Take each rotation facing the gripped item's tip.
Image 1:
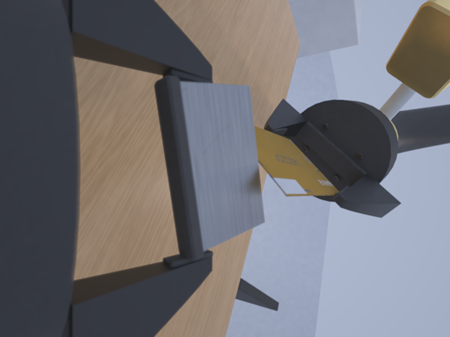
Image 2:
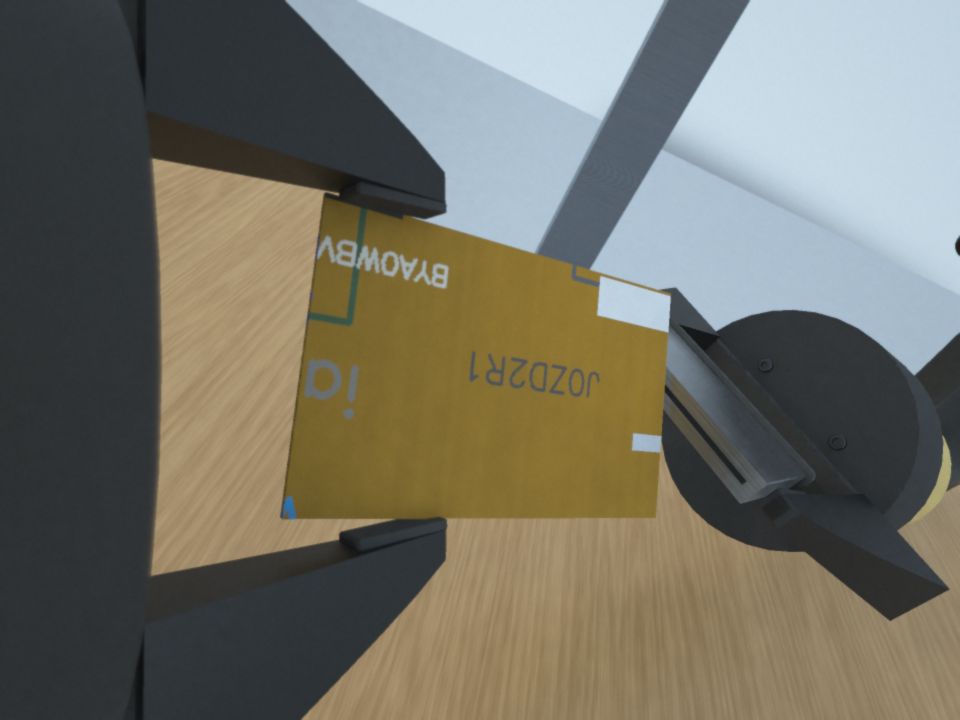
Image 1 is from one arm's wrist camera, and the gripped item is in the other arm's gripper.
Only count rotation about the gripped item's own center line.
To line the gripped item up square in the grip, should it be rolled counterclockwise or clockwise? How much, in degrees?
Counterclockwise, 2°
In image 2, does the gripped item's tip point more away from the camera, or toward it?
Away
